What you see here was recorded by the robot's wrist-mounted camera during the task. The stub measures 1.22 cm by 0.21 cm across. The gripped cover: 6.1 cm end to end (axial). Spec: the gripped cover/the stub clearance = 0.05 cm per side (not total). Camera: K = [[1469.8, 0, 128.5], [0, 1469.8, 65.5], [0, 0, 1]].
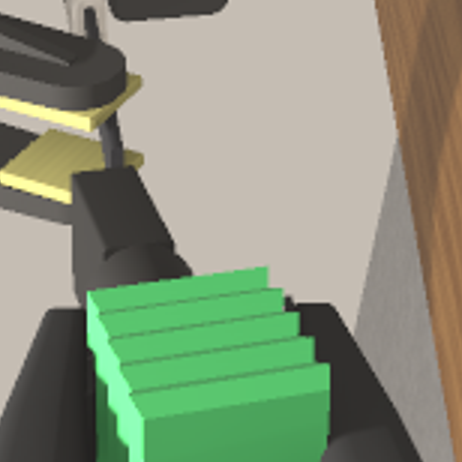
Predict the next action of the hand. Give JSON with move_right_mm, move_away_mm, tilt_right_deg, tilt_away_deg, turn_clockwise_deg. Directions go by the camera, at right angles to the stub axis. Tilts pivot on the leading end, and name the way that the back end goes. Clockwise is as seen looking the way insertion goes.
{"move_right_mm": 3.4, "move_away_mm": 3.6, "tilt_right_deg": -8, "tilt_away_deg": 3, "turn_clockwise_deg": -2}

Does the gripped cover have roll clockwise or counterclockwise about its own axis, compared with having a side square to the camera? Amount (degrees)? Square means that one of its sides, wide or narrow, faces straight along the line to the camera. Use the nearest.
clockwise, 20°

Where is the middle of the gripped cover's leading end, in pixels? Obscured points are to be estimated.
[103, 228]

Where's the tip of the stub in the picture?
[118, 181]

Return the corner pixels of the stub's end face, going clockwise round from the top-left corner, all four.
[110, 148], [124, 147], [126, 213], [113, 214]

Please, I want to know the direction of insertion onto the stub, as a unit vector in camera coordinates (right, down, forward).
[-0.11, -0.47, 0.88]

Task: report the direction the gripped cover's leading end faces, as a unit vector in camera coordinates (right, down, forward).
[-0.24, -0.40, 0.89]

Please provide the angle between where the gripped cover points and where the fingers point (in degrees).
14°

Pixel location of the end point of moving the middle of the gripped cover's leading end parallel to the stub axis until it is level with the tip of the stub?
[92, 165]

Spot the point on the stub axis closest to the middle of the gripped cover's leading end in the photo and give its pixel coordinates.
[131, 244]

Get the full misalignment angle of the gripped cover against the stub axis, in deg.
8°
